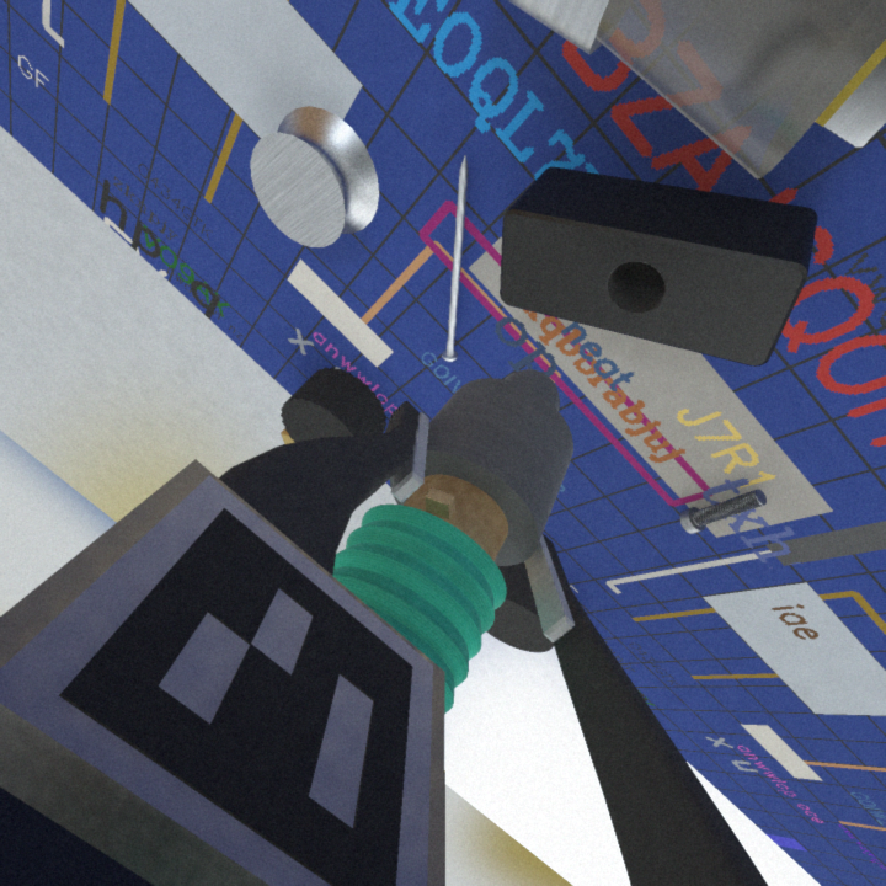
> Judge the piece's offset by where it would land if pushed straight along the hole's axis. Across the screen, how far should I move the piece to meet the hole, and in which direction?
9 mm to the right

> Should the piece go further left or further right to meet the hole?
right

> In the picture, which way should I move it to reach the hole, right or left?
right

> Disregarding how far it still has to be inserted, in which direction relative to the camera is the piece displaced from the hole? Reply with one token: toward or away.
away

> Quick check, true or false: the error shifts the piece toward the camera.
False

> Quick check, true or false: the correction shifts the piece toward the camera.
True
